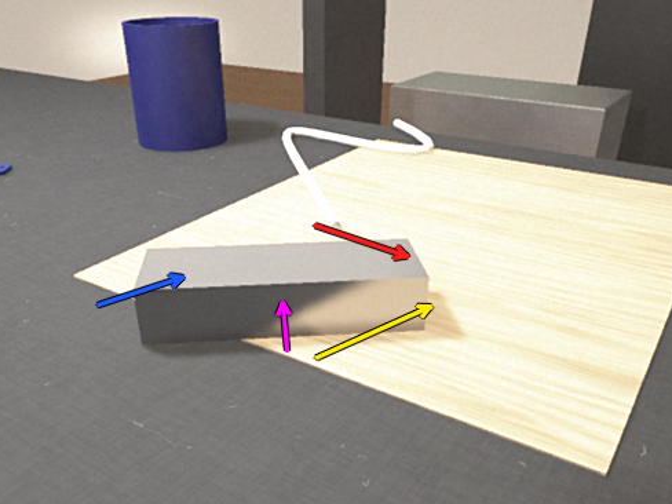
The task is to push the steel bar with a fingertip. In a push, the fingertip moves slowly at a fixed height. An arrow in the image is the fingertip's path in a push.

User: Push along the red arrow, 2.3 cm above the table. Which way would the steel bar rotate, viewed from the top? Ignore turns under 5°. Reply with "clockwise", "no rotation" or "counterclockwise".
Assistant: clockwise
